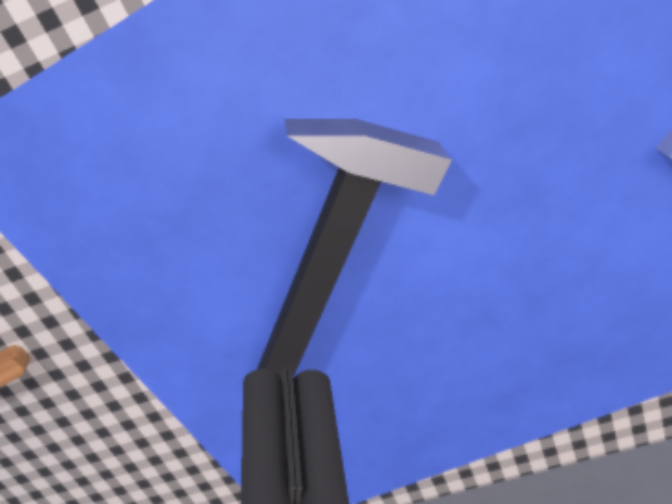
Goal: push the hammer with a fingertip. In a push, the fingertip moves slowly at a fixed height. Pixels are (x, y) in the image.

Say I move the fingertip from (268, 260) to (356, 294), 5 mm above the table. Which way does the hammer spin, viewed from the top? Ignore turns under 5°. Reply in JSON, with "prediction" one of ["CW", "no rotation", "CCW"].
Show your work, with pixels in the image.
In the image, it goes mostly right.
The center of mass is at (367, 170). Projected to the push's height, it's at (365, 165).
The push's line passes below the center of mass.
Pushing right, below the center of mass, turns it counterclockwise.
Answer: {"prediction": "CCW"}
